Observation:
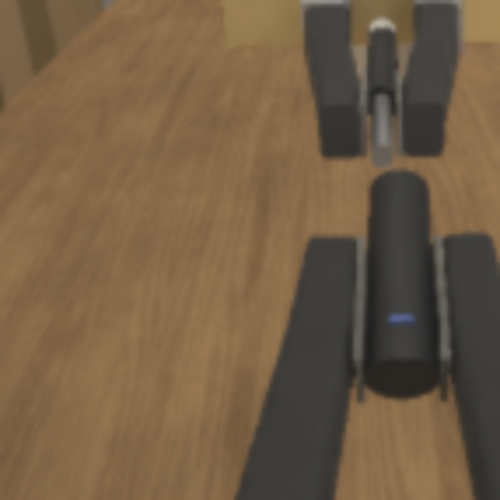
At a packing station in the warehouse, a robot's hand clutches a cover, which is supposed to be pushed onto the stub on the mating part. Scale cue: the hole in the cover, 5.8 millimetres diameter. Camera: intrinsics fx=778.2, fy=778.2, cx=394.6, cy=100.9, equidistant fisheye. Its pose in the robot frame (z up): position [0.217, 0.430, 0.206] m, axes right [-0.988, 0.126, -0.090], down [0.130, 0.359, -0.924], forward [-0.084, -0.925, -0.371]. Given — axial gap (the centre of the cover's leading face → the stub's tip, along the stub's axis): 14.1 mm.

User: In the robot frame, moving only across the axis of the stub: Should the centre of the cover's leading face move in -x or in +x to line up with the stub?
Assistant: +x
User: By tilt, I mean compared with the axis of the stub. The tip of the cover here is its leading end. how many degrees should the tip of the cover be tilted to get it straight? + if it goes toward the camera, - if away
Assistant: -17°
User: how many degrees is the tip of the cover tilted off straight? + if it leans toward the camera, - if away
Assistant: +17°
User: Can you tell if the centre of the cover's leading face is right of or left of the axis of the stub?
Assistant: Right
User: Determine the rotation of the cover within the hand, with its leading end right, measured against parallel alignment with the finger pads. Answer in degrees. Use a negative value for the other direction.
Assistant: 0
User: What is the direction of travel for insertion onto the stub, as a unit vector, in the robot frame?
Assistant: [-0.11, -0.99, -0.06]
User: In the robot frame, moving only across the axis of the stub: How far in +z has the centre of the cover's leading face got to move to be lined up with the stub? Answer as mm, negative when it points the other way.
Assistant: 2.3
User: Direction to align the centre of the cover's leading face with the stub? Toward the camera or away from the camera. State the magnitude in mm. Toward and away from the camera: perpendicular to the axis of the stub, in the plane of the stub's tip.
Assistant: Toward, 2.1 mm
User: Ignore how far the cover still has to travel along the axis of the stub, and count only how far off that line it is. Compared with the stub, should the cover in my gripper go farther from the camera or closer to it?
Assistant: It should go closer to the camera.
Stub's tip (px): (381, 156)
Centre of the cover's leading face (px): (399, 191)
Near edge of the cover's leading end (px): (398, 168)
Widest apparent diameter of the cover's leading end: 60 px
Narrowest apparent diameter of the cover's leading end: 44 px
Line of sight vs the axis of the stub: 23°
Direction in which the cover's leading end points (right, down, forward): [-0.01, -0.58, 0.81]
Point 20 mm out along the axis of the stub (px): (381, 195)
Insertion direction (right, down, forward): [-0.01, -0.32, 0.95]
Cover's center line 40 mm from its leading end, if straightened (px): (403, 297)
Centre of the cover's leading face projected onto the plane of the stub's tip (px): (397, 164)
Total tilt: 17°
